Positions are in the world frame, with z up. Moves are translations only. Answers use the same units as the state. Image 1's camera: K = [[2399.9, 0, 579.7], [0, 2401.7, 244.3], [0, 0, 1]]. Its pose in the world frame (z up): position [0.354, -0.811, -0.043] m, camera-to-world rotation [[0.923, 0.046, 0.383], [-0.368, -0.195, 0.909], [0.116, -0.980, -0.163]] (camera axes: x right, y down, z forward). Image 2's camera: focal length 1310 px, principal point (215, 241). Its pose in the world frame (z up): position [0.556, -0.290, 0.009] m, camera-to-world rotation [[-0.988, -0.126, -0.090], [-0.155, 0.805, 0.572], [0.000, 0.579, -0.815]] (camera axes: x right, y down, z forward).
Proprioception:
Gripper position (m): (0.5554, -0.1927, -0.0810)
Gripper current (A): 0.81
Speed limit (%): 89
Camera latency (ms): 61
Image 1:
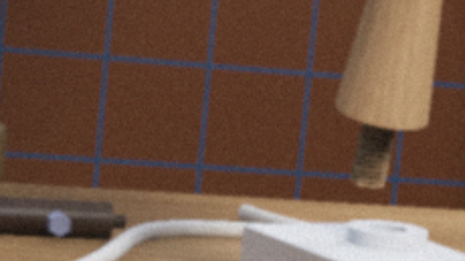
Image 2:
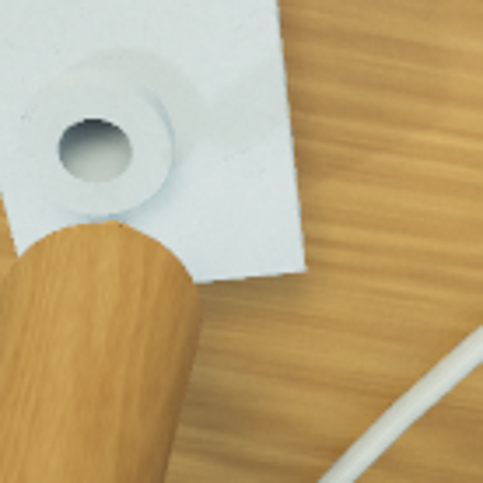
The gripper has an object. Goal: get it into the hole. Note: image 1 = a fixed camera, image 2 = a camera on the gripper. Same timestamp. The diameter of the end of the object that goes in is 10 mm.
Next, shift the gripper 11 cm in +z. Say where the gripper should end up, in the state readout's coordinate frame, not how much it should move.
(0.5554, -0.1927, 0.0290)

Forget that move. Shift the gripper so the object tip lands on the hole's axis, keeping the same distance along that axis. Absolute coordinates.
(0.5597, -0.2019, -0.0810)
